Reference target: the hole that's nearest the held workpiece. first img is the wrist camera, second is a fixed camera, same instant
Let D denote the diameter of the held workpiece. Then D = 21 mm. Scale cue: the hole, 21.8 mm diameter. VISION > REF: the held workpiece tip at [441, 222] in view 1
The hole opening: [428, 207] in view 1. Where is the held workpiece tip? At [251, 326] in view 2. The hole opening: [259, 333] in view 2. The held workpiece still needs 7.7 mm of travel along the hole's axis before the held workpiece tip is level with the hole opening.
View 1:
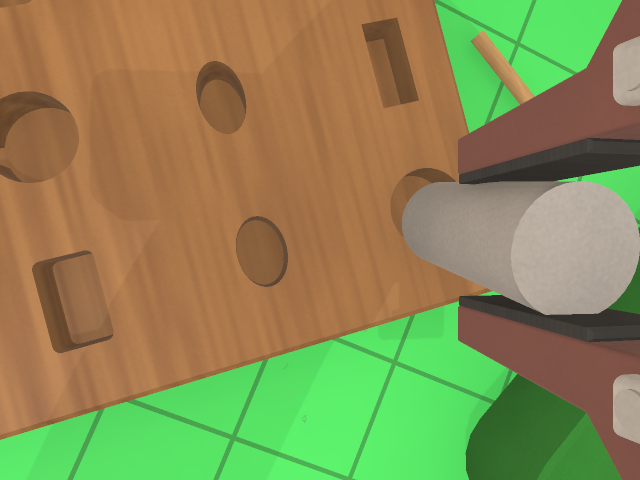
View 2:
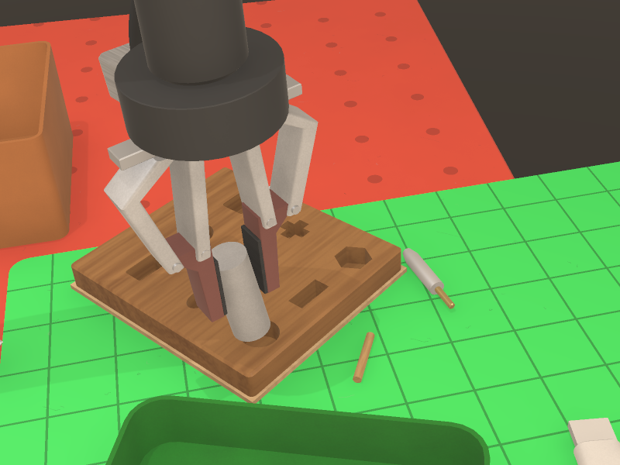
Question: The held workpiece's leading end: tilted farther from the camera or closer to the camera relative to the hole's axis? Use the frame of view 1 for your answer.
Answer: Farther
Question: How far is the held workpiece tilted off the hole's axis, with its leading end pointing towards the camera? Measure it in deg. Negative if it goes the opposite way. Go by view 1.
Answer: -3.5
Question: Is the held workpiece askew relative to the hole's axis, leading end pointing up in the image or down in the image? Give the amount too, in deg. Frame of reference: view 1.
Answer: 8.5 degrees up
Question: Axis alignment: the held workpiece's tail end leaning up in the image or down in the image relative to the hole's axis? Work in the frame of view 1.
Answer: Down
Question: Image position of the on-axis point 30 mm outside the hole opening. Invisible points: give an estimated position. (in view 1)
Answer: [482, 192]
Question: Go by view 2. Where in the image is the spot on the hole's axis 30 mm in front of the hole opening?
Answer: [255, 291]
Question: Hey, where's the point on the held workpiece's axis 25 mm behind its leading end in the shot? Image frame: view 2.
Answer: [240, 294]
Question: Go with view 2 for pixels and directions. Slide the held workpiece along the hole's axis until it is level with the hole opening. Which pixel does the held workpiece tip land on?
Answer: [252, 337]
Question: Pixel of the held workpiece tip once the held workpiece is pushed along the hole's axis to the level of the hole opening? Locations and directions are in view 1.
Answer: [429, 224]
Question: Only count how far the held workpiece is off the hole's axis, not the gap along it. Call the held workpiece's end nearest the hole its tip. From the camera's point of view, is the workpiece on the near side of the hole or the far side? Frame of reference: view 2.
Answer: The near side.
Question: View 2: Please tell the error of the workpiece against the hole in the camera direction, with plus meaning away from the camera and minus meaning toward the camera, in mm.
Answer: -2.4 mm
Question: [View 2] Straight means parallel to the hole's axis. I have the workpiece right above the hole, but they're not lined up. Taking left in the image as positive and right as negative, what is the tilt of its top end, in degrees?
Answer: 8.7°
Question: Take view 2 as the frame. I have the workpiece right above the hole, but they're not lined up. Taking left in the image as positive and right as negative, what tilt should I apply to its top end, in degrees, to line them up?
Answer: -8.7°
